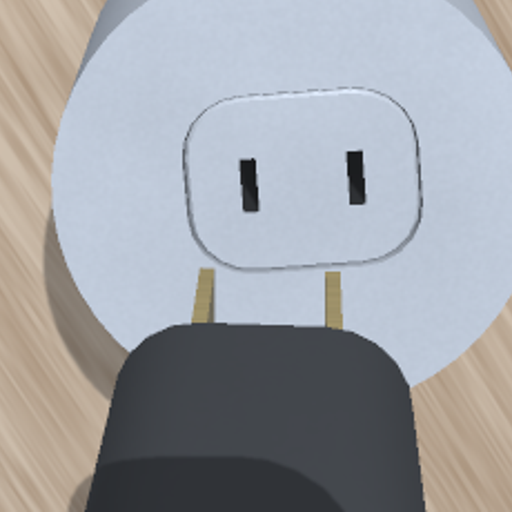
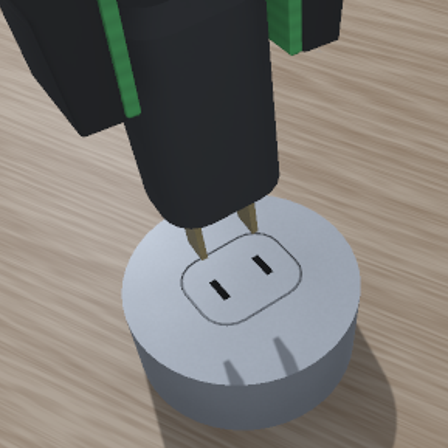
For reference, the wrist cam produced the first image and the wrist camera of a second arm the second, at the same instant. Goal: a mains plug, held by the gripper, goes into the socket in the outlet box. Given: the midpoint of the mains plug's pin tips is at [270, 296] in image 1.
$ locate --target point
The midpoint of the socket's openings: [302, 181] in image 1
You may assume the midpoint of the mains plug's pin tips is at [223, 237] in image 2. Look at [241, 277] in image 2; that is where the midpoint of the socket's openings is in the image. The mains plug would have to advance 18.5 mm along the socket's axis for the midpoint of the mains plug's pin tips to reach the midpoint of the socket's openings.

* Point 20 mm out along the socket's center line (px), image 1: [312, 291]
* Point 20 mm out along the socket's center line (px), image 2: [235, 220]
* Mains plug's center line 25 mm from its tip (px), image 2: [206, 152]
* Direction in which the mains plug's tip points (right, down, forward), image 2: [0.08, 0.49, 0.87]
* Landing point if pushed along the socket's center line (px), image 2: [229, 288]
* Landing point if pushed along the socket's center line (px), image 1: [267, 194]

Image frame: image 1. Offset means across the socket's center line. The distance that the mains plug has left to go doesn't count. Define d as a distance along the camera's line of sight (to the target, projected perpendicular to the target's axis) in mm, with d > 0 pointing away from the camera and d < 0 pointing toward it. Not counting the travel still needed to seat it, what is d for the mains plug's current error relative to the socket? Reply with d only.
1.3

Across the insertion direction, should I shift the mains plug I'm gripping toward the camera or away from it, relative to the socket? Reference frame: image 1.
I should shift it toward the camera.

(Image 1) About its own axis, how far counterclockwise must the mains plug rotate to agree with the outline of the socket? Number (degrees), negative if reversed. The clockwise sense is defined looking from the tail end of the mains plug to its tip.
4

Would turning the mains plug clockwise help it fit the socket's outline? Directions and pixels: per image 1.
No.

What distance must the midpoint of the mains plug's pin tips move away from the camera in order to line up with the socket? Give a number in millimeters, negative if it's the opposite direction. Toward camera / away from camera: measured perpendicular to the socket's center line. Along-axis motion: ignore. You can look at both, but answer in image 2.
3.2

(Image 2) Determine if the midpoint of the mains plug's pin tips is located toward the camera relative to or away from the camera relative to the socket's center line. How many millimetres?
3.2 mm toward

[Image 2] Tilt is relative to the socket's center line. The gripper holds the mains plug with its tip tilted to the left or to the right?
The tip is tilted to the right.

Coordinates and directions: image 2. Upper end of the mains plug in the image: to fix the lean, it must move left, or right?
right
